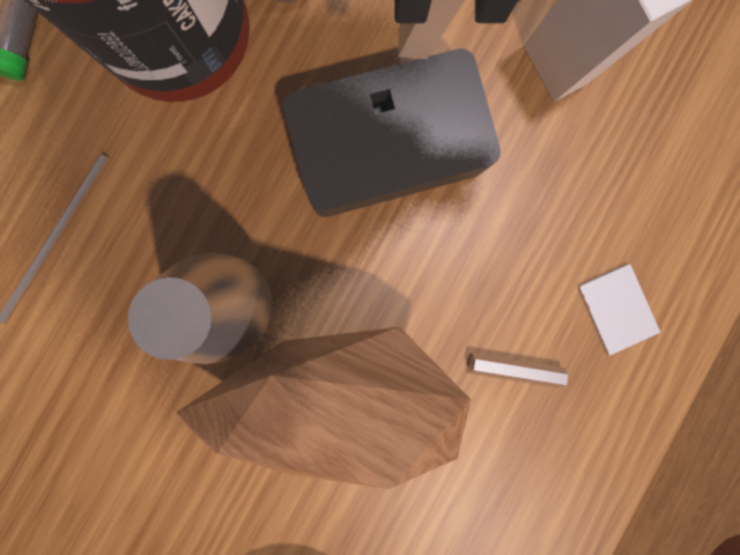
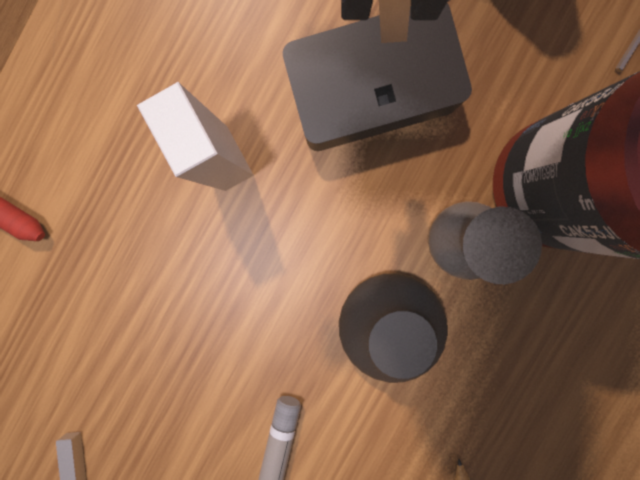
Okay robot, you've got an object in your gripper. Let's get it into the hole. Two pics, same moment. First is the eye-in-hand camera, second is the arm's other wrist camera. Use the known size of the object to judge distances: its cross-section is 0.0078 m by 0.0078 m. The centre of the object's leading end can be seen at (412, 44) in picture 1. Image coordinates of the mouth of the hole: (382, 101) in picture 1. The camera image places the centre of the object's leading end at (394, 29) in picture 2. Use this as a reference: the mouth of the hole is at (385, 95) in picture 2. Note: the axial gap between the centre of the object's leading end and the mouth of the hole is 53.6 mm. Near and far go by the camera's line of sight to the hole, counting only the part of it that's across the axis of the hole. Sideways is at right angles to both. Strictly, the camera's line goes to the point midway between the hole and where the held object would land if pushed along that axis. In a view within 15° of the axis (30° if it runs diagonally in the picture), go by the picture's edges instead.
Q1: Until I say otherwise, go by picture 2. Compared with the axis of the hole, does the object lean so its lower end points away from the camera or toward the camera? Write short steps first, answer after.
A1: Lower end at (394, 29)
10 mm back along its center line: (394, 14)
If it were straight, that would be at (399, 13)
The difference has a component of 2.7 px toward the camera
At about 3.55 px/mm, that's 2.7 / 3.55 = 0.8 mm
Its top leans asin(0.8 / 10) = 5° that way, so its lower end points away from the camera
Final answer: away

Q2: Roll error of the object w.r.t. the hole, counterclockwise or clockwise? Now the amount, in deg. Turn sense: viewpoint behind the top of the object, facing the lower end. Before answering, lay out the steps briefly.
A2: Across its lower end, its midline runs from (382, 30) to (405, 29)
Matched to the hole, that would run from (383, 33) to (405, 25)
So it's rolled about 15° clockwise
Final answer: clockwise, 15 deg

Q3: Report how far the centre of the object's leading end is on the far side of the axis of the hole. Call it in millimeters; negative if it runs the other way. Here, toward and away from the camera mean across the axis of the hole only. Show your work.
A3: Picture 2: lower end at (394, 29), hole at (385, 95)
Picture 1: lower end at (412, 44), hole at (382, 101)
Let g be the gap along the axis, d the offset away from picture 2's camera, and s the offset to the right in picture 2
s ≈ -5.4 mm
In picture 2 it looks 18.6 mm out along the axis: 0.31 g + 0.95 d + 0.04 s = 18.6
In picture 1 it looks 15.7 mm out along the axis: 0.35 g - 0.92 d + 0.16 s = 15.7
Solving: g = 53.5 mm, d = 2.3 mm
Final answer: 2.3

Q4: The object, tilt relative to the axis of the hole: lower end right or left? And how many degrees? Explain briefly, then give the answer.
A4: Lower end at (394, 29)
10 mm back along its center line: (394, 14)
If it were straight, that would be at (399, 13)
The difference has a component of 4.4 px left
At about 3.49 px/mm, that's 4.4 / 3.49 = 1.3 mm
Its top leans asin(1.3 / 10) = 7° that way, so its lower end points right
Final answer: right, 7 deg
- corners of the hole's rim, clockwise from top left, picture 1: (369, 93), (389, 88), (395, 109), (375, 114)
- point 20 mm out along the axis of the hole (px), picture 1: (386, 80)
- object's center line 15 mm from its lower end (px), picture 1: (429, 13)
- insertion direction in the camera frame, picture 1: [-0.03, 0.02, 1.00]
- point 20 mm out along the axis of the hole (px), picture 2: (391, 79)
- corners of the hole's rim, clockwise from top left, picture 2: (373, 88), (391, 83), (396, 101), (378, 106)
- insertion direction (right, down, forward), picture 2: [0.03, -0.02, 1.00]
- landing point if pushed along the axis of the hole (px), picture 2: (375, 86)
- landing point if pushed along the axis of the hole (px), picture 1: (393, 111)

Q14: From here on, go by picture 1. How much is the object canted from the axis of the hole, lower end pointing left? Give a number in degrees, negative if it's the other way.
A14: 8

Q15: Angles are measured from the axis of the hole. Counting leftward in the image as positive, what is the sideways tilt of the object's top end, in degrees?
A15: -8°
